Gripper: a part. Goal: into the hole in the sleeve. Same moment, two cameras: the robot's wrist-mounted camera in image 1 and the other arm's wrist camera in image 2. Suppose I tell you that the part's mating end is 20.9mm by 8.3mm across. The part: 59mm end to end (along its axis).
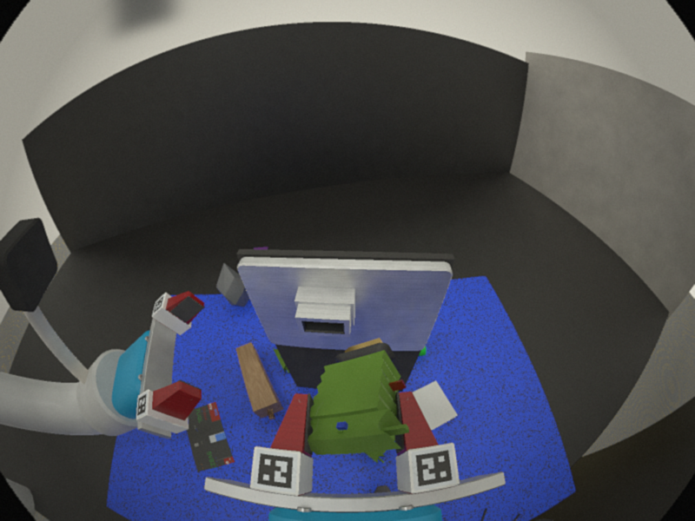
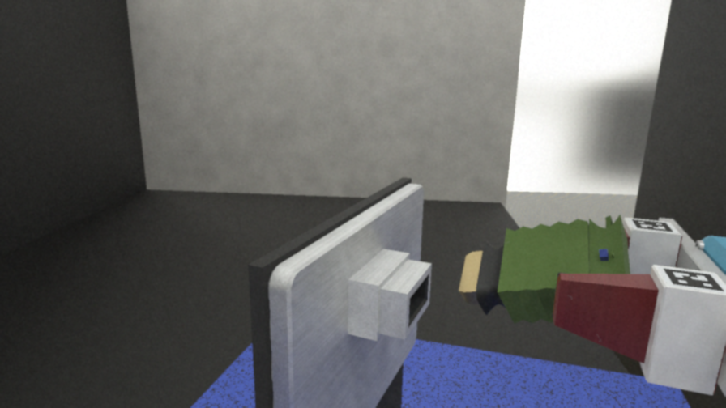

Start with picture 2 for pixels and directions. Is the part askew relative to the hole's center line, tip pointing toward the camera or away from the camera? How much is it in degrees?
away, 14 deg
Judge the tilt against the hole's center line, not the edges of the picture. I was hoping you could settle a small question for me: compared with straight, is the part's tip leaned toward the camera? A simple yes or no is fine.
No
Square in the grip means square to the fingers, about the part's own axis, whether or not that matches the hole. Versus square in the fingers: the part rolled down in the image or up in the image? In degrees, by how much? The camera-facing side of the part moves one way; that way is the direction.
down, 28 deg
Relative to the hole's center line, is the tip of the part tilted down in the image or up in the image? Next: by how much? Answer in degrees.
down, 14 deg
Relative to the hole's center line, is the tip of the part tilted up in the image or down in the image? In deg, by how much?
down, 14 deg
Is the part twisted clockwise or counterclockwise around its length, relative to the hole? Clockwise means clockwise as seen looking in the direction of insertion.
counterclockwise
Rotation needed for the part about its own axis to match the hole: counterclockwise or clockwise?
clockwise
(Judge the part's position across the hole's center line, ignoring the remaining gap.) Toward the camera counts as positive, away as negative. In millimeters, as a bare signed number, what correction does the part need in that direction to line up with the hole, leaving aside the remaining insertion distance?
22.1
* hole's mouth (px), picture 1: (323, 327)
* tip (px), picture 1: (366, 347)
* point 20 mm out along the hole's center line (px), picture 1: (318, 358)
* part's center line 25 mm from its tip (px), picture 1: (360, 382)
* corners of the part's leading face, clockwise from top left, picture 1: (348, 347), (379, 337), (385, 347), (355, 356)
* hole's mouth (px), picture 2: (419, 299)
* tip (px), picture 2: (465, 278)
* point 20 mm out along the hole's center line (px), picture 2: (472, 310)
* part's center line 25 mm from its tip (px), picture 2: (527, 273)
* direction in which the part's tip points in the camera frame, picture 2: [-0.83, 0.16, 0.54]
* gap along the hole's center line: 12.1 mm
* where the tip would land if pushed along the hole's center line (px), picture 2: (437, 273)
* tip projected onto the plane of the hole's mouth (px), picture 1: (367, 328)
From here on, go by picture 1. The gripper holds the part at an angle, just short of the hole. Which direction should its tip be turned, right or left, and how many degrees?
Left, 8 degrees
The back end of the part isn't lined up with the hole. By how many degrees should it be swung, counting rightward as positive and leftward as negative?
+8°
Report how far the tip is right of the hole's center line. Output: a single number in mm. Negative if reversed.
24.8
